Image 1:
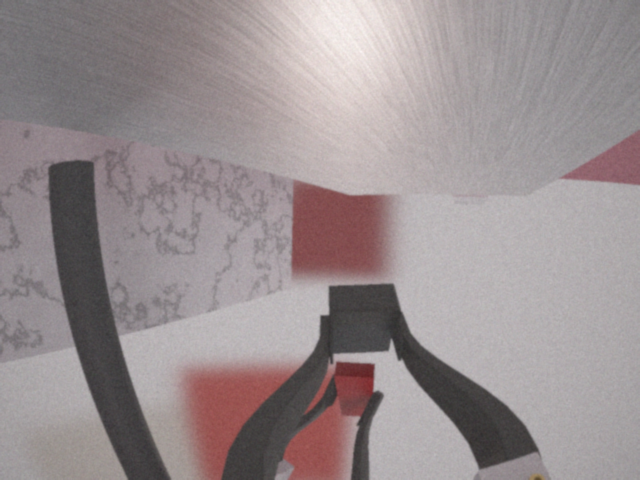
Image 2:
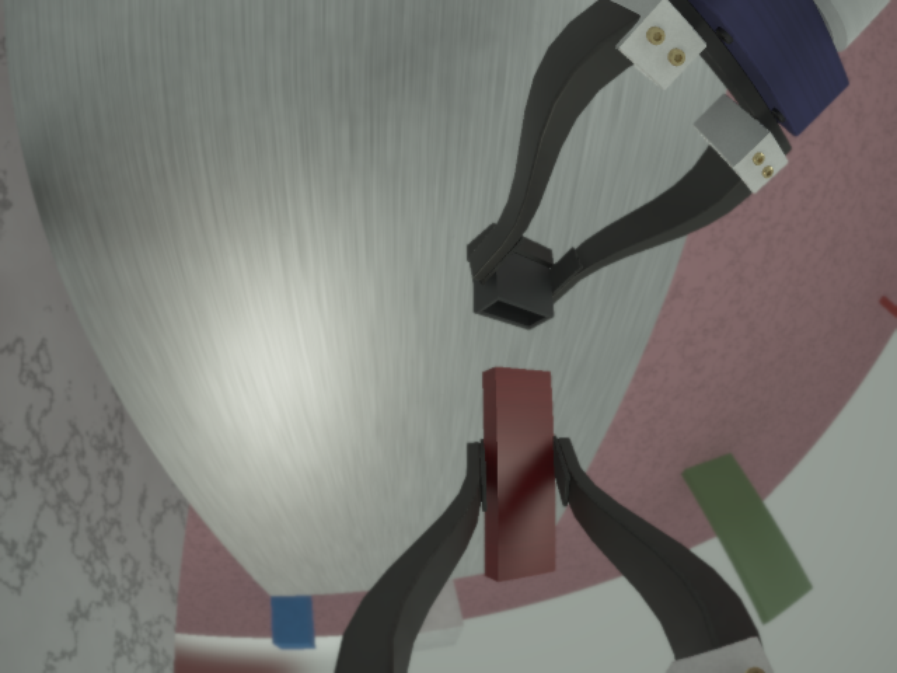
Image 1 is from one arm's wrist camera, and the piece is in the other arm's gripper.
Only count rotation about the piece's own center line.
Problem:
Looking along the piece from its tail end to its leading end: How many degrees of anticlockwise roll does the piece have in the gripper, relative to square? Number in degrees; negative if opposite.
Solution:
-26.8
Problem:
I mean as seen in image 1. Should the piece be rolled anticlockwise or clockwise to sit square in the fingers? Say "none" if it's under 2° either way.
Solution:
Clockwise
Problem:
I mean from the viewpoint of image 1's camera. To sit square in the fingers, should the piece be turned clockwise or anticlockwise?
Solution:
Clockwise
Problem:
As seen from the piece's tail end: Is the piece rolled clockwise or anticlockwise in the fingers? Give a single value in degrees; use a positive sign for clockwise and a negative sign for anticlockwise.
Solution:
26.8
